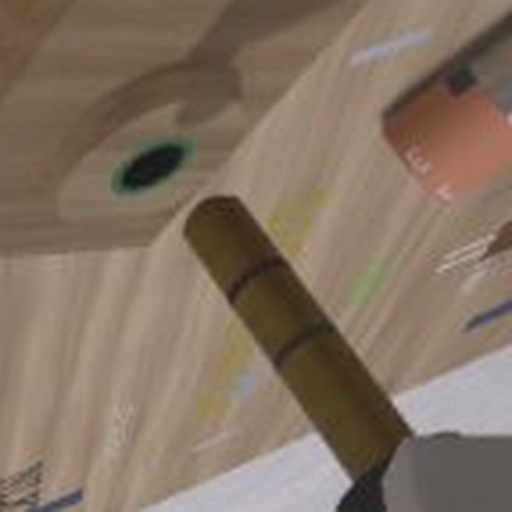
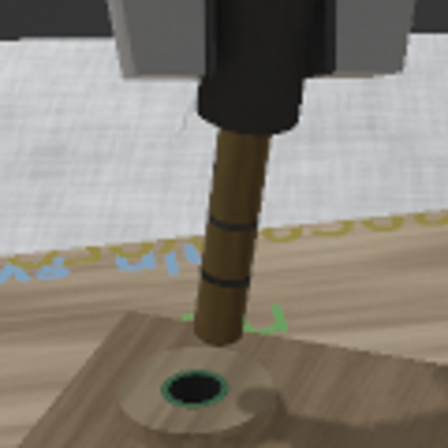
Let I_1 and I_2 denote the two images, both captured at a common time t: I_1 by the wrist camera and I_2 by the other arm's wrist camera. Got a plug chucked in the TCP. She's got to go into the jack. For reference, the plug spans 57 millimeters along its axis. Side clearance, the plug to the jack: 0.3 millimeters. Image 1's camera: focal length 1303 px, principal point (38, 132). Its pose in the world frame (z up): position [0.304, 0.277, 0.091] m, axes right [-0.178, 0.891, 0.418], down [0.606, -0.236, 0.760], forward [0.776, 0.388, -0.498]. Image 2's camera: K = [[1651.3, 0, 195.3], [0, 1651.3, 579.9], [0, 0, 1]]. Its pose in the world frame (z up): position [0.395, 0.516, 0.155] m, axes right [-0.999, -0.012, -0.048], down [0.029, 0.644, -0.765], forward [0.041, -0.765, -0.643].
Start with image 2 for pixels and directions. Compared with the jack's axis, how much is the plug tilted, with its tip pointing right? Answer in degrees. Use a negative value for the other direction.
-9
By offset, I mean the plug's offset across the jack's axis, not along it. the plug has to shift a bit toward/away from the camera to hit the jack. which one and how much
away, 0.8 mm
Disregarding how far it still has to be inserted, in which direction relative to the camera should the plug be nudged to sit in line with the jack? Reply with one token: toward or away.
away
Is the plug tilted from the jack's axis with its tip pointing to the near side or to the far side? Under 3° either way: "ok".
ok
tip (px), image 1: (207, 212)
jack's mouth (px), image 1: (152, 166)
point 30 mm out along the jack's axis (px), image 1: (313, 436)
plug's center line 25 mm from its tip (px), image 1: (362, 428)
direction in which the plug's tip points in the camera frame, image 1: [-0.42, -0.66, 0.62]
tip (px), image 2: (216, 337)
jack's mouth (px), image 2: (195, 388)
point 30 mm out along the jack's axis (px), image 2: (182, 177)
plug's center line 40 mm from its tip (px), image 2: (259, 28)
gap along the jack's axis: 8.1 mm
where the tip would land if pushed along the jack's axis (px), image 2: (219, 390)
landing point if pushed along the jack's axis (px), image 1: (166, 145)
